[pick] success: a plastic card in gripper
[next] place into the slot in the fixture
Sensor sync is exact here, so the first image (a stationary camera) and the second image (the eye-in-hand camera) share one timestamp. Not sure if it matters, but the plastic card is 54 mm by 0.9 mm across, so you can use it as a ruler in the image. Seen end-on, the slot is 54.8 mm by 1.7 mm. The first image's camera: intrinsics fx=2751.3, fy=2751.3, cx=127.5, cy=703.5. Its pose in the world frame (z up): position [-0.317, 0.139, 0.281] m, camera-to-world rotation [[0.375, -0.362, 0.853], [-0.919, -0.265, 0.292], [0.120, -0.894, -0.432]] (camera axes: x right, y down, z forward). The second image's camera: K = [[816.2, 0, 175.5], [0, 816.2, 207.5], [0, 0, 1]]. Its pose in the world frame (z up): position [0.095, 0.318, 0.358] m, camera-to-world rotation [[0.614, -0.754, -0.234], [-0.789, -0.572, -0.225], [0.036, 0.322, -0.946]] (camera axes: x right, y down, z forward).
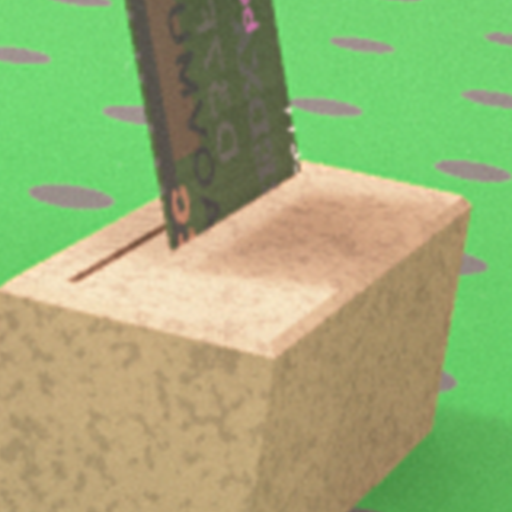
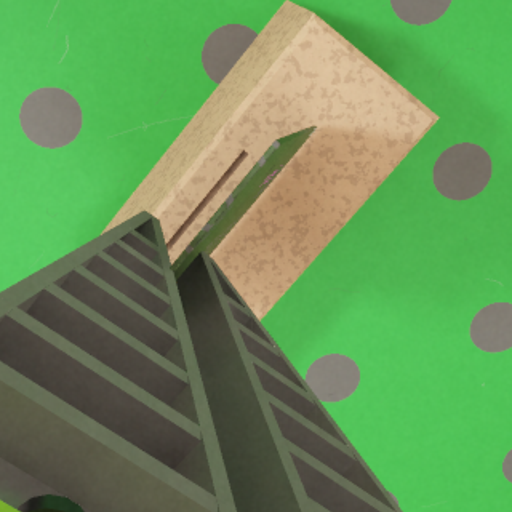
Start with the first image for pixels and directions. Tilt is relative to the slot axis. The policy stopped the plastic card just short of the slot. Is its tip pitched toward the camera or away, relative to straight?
Its tip is pitched toward the camera.
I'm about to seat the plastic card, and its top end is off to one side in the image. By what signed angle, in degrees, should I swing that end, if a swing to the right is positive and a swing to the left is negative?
17.9°
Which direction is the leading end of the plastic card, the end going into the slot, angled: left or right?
right
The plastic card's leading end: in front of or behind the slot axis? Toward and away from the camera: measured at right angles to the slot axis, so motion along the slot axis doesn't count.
behind
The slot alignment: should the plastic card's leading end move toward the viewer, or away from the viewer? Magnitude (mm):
toward, 11.8 mm
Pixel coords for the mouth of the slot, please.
x=146, y=237
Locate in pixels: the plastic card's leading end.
x=239, y=209
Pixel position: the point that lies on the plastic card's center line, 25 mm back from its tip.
x=209, y=37
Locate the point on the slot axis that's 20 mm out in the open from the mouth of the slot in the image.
x=163, y=99
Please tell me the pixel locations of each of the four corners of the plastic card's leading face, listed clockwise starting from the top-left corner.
x=173, y=249, x=293, y=175, x=299, y=174, x=179, y=248
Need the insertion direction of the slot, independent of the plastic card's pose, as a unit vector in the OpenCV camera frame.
[-0.12, 0.89, 0.43]
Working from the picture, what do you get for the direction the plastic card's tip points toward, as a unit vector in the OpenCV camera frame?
[0.19, 0.93, 0.32]
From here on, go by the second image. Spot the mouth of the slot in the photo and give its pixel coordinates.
x=175, y=238
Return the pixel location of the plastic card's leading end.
x=242, y=214
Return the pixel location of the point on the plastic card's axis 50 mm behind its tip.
x=202, y=249
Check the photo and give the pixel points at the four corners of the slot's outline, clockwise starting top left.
x=241, y=152, x=247, y=156, x=113, y=318, x=107, y=315
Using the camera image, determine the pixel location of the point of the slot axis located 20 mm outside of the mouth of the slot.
x=178, y=270
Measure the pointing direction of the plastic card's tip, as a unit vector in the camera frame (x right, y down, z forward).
[0.22, -0.12, 0.97]
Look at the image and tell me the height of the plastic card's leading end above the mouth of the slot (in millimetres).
2.7 mm
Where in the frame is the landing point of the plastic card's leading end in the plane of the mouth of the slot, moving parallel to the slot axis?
x=241, y=210
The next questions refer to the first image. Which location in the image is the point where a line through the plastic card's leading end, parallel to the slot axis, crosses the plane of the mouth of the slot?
x=237, y=227
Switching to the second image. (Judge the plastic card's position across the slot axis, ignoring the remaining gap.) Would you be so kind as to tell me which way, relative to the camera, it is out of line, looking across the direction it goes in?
Toward the camera
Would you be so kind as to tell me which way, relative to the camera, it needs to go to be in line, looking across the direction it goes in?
Away from the camera
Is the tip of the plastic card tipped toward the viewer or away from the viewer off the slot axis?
away
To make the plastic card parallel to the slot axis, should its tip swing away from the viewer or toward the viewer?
toward
